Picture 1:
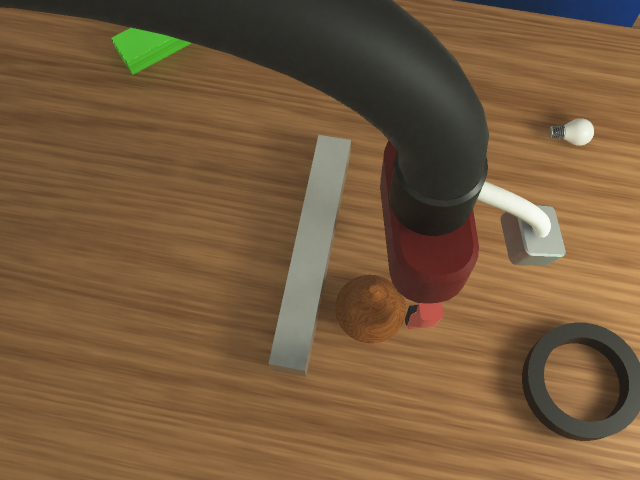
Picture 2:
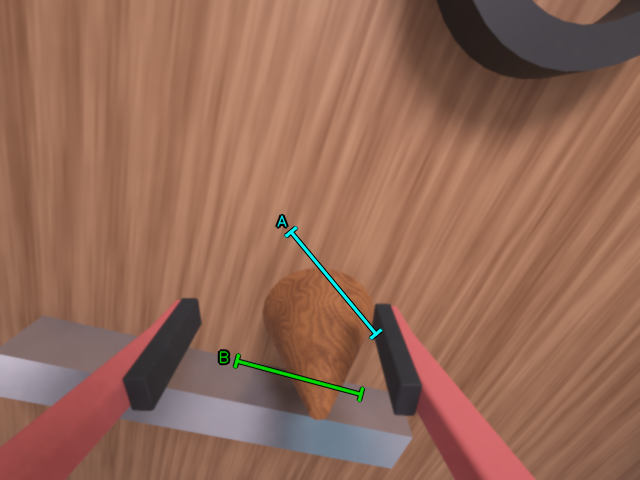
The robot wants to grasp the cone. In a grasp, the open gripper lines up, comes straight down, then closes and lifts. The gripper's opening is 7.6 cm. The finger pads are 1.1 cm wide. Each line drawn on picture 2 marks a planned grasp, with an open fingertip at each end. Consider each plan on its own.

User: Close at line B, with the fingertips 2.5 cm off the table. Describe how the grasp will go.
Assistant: A finger catches its edge, and pushes it aside.

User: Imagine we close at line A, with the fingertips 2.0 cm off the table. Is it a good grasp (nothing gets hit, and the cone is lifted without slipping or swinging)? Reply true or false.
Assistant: false

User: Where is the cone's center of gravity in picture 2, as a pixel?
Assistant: [318, 336]
